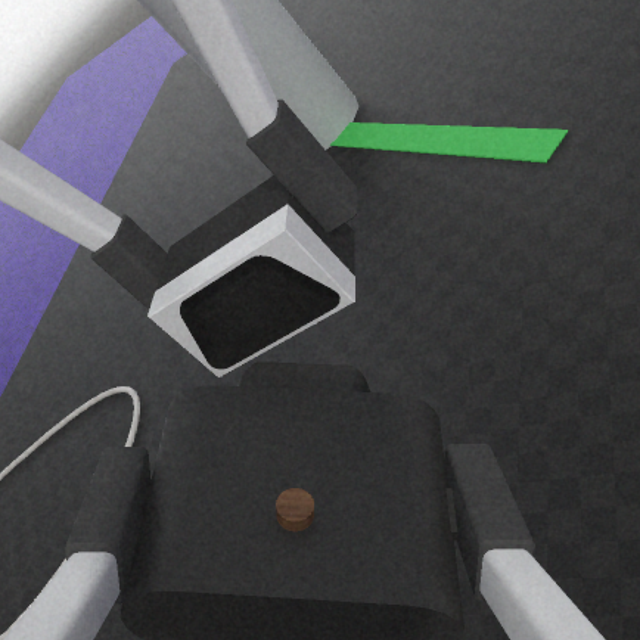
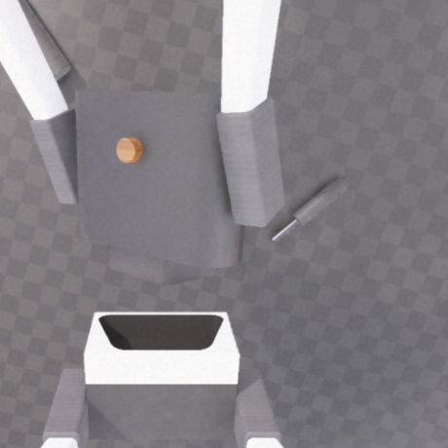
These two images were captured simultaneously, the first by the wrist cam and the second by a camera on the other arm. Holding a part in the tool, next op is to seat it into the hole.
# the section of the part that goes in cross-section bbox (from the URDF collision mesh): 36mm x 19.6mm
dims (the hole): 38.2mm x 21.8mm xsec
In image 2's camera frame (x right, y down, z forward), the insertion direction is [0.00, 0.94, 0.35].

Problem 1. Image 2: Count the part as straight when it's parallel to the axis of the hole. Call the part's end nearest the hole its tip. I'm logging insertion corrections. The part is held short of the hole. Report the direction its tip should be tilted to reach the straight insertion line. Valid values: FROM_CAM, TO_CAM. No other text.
FROM_CAM
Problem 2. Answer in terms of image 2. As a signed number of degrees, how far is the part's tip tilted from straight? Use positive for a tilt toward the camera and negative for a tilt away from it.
+2°
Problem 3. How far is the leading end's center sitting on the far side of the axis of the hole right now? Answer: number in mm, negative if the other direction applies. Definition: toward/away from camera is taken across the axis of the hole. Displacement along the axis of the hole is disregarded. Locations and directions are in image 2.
18
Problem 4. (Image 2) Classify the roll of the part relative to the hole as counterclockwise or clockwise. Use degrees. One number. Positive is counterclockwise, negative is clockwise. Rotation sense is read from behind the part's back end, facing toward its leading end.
-39
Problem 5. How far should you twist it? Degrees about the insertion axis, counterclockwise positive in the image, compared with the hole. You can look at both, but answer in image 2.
+39
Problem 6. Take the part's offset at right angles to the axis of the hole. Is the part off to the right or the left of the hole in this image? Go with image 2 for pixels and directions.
The left
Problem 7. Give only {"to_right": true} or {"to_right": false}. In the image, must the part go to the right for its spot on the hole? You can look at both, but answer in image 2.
{"to_right": true}
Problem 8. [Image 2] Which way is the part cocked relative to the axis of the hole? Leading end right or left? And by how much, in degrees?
1° left
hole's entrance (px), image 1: (249, 310)
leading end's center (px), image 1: (304, 392)
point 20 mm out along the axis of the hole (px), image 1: (239, 373)
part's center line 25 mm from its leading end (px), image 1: (298, 488)
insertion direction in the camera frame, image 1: [0.07, -0.61, 0.79]
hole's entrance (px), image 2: (161, 331)
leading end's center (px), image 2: (154, 268)
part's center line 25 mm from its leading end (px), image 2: (156, 190)
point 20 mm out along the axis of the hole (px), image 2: (161, 266)
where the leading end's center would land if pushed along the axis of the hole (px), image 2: (154, 303)
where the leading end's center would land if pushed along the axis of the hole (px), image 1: (306, 355)
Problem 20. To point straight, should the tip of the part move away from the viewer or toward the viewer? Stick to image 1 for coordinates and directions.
away
